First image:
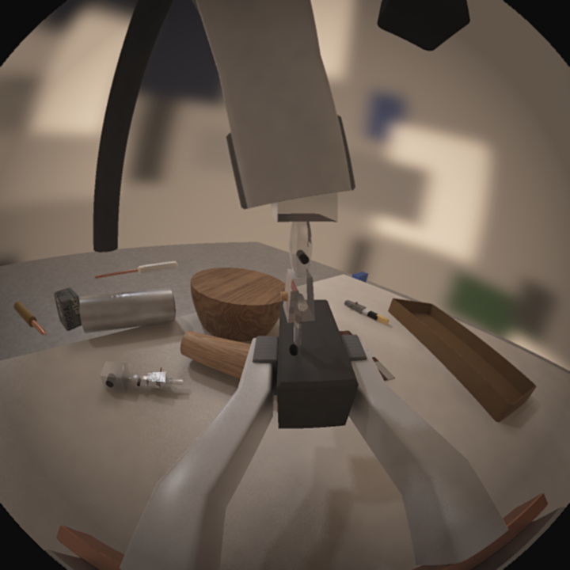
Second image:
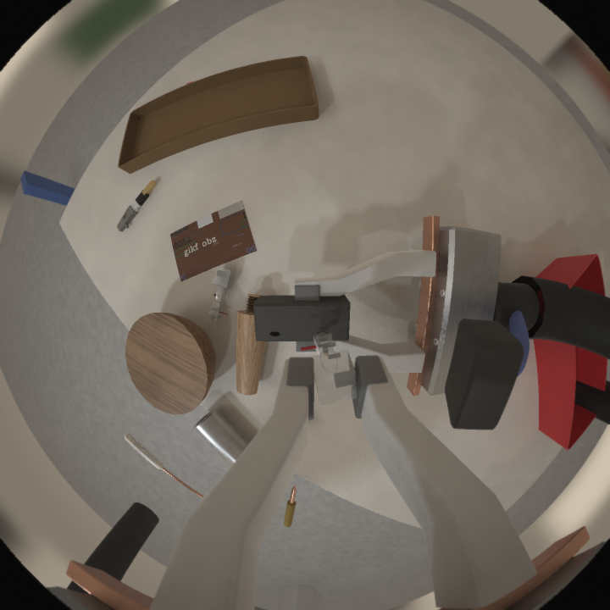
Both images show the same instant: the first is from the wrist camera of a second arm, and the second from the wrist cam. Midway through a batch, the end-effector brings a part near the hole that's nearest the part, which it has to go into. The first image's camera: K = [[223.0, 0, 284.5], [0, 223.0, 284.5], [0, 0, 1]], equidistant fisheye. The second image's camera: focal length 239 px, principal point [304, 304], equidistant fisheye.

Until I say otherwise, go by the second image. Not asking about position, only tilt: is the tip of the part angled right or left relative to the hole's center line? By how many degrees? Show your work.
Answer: Tip at [321, 334]
50 mm back along its center line: [334, 380]
If it were straight, that would be at [327, 380]
The difference has a component of 7.6 px right
At about 2.61 px/mm, that's 7.6 / 2.61 = 2.9 mm
Its tail end leans asin(2.9 / 50) = 3° that way, so its tip points left
Answer: 3° left
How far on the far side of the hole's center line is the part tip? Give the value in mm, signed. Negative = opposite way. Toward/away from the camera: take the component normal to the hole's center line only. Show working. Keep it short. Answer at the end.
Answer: The second image: tip at [321, 334], hole at [322, 333]
The first image: tip at [297, 341], hole at [293, 349]
Let g be the gap along the axis, d the offset away from the second image's camera, and s the offset to the right in the second image
s ≈ -0.6 mm
In the second image it looks 0.0 mm out along the axis: 0.36 g + 0.93 d + 0.01 s = 0.0
In the first image it looks 2.8 mm out along the axis: 0.78 g - 0.12 d - 0.61 s = 2.8
Solving: g = 2.9 mm, d = -1.1 mm
Answer: -1.1
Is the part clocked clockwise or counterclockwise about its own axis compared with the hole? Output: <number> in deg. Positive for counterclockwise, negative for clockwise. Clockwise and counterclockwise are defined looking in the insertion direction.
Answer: 9
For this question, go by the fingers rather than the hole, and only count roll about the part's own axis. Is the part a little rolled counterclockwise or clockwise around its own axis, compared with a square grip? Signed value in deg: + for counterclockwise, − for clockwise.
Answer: 9
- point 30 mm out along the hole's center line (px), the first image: [295, 262]
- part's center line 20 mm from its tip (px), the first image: [299, 286]
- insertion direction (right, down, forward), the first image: [0.00, 0.93, 0.37]
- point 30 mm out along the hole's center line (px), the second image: [325, 356]
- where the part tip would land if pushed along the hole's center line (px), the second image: [321, 332]
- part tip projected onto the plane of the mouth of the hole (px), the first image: [296, 348]
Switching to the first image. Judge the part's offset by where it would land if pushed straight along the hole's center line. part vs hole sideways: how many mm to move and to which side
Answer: 1.0 mm, left
